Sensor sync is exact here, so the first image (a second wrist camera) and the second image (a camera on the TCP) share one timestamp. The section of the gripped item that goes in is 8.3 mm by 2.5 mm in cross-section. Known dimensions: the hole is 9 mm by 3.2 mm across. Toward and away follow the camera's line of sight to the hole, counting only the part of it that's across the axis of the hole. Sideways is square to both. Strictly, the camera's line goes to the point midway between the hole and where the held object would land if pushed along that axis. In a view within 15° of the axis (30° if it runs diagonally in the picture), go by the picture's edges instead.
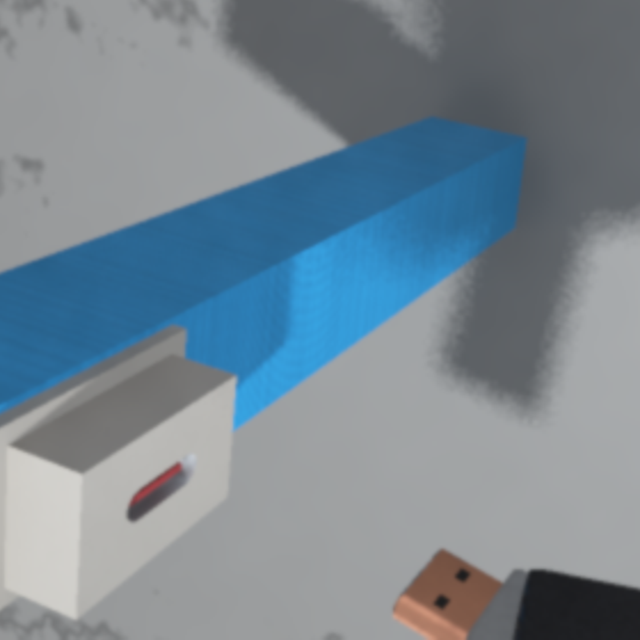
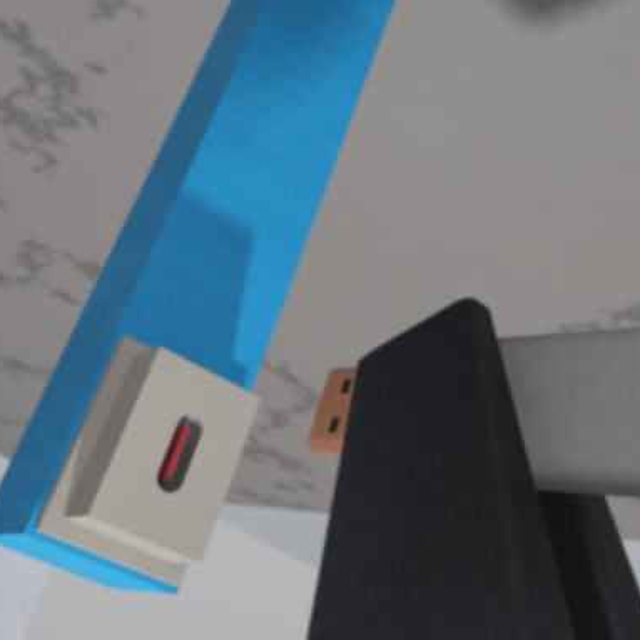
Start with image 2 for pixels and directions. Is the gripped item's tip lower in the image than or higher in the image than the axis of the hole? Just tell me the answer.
Higher
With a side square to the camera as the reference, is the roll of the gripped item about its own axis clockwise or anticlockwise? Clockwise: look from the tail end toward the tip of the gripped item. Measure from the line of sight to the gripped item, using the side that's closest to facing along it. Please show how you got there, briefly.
Across its tip, its midline runs from (313, 453) to (340, 369)
Square to the camera, that would run from (326, 456) to (327, 366)
So it's rolled about 22° clockwise
Final answer: Clockwise
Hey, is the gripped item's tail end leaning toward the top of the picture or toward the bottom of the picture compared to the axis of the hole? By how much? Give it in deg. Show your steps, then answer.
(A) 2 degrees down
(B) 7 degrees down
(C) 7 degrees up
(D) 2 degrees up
Tip at (326, 410)
30 mm back along its center line: (601, 410)
If it were straight, that would be at (566, 360)
The difference has a component of 57.0 px toward the bottom of the picture
At about 15.07 px/mm, that's 57.0 / 15.07 = 3.8 mm
Its tail end leans asin(3.8 / 30) = 7° that way, so its tip points toward the top of the picture
Final answer: B
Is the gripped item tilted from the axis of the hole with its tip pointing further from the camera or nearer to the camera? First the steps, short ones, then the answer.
If it were straight, the gripped item would be seen about 33° from end-on
It's seen about 39° from end-on
Its tail end leans 39 - 33 = 6° further from the camera, so its tip points nearer to the camera
Final answer: Nearer
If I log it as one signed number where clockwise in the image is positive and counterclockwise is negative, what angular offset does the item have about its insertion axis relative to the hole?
-3°
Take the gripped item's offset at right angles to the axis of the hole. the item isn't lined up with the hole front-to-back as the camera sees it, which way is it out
back, away from the camera
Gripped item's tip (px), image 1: (417, 580)
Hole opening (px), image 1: (163, 487)
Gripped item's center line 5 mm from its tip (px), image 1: (465, 609)
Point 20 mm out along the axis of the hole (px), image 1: (350, 558)
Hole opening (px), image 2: (180, 452)
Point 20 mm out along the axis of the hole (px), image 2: (268, 436)
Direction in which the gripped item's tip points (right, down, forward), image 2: [-0.64, 0.13, 0.75]
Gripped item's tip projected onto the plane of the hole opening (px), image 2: (207, 436)
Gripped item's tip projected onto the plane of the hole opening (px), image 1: (184, 492)
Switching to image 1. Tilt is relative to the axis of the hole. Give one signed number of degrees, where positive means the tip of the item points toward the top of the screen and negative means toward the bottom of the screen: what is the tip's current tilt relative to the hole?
8
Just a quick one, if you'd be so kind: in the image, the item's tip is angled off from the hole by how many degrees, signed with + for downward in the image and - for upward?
-8°
